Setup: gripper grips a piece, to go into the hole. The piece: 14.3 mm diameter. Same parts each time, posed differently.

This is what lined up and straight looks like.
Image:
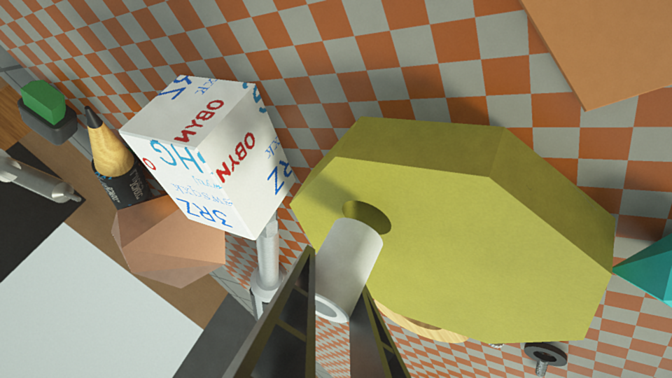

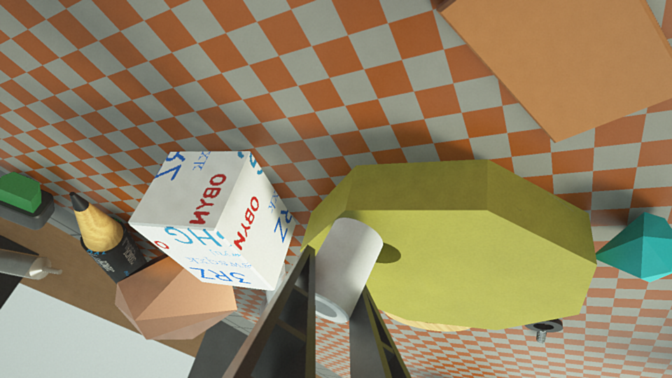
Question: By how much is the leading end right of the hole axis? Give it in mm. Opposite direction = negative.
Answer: -6.2

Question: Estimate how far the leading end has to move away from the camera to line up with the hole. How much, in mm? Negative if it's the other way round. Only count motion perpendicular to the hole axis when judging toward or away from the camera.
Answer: 14.9

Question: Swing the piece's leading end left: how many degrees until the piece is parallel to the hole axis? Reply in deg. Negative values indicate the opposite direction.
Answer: 13

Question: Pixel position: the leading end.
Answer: [357, 234]

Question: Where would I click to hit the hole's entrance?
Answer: [376, 252]

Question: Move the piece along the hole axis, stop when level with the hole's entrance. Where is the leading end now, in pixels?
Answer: [360, 224]

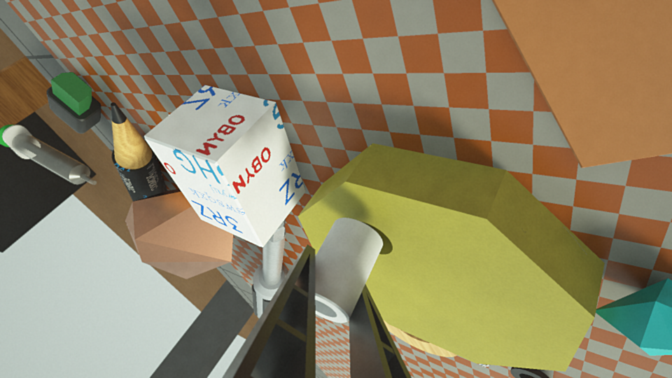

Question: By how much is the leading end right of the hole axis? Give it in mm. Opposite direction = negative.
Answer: -3.3

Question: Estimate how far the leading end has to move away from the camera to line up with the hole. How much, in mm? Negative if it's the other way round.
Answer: 8.0

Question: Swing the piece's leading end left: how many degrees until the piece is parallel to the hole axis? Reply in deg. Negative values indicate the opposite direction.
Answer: -4

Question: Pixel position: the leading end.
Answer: [357, 234]

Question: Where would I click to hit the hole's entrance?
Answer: [369, 238]

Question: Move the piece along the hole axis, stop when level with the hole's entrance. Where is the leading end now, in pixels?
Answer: [366, 220]

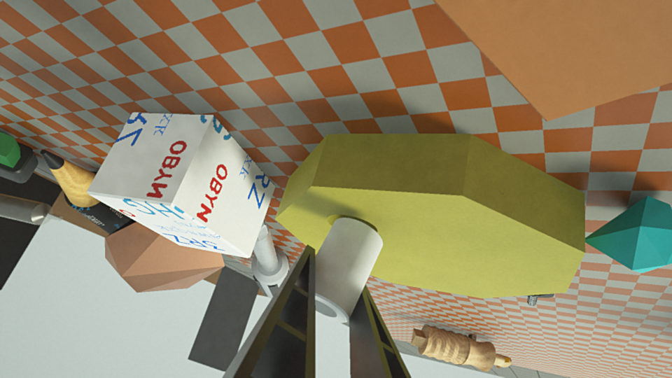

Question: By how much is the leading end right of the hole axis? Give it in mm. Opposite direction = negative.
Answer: 2.2

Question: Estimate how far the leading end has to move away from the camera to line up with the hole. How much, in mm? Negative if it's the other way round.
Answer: 5.0

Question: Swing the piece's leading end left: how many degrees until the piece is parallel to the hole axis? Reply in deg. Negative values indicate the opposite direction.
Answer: 12

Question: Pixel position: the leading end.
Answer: [357, 234]

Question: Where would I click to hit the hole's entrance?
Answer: [352, 225]

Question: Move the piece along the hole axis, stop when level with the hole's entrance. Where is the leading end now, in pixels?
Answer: [361, 221]

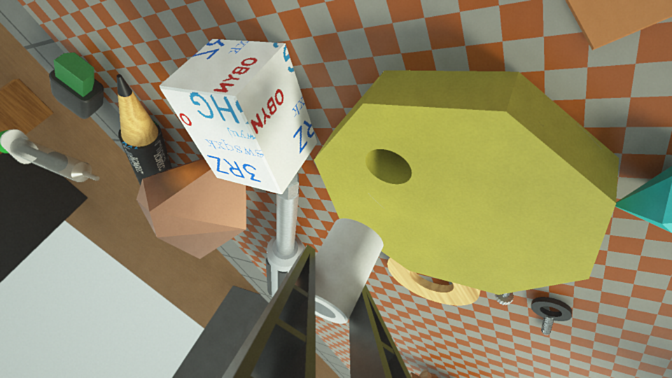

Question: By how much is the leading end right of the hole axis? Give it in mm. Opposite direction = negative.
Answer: 1.2

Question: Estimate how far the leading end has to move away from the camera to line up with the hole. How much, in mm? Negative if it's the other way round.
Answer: -1.0

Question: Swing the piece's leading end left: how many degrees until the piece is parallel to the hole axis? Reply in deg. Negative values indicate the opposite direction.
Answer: 1

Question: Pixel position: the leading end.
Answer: [358, 235]

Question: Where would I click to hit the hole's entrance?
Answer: [388, 167]

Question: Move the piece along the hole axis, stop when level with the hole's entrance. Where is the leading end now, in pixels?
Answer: [390, 170]

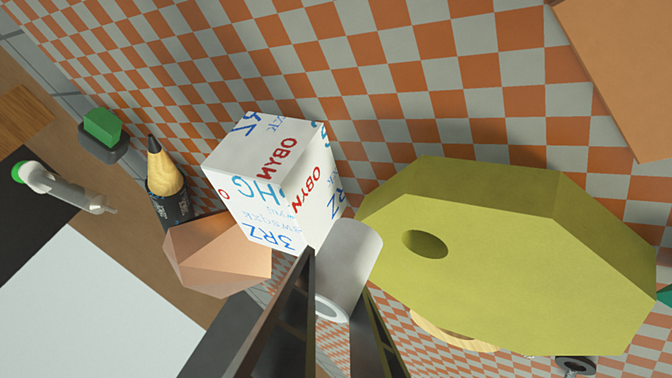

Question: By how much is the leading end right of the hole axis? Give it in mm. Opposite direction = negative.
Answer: -18.1

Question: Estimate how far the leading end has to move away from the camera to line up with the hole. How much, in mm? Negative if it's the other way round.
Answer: 12.8

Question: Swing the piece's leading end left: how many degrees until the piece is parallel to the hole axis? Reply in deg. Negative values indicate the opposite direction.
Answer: 0

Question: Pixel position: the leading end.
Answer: [357, 234]

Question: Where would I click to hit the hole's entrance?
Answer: [424, 244]

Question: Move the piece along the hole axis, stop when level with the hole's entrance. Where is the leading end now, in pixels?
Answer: [376, 198]

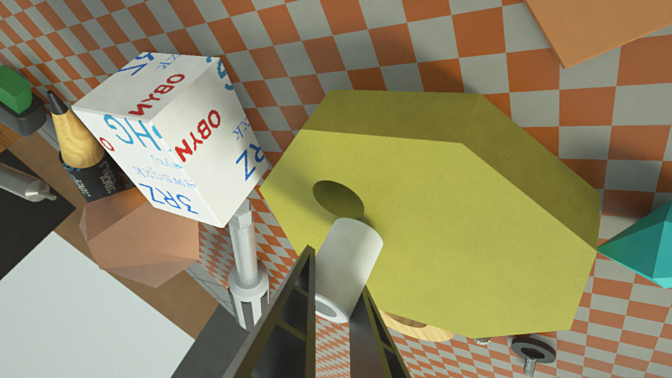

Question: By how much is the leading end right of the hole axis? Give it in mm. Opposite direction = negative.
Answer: 8.8

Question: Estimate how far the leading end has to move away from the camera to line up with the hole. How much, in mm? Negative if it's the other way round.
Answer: -6.8

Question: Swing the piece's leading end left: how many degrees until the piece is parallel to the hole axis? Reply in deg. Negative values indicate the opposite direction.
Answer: 0

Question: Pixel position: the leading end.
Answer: [357, 234]

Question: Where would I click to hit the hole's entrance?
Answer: [337, 200]

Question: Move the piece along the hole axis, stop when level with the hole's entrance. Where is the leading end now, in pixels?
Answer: [361, 228]

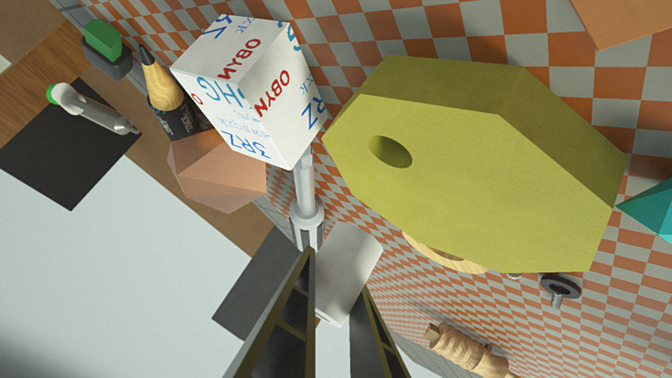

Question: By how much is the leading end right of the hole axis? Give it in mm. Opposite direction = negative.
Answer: 4.5

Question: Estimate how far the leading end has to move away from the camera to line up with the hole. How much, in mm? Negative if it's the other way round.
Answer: 3.8

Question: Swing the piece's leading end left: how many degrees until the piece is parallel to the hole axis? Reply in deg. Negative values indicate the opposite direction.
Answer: 0

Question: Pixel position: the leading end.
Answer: [358, 237]

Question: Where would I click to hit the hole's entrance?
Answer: [389, 152]

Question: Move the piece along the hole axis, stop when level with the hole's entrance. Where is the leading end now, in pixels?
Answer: [406, 154]
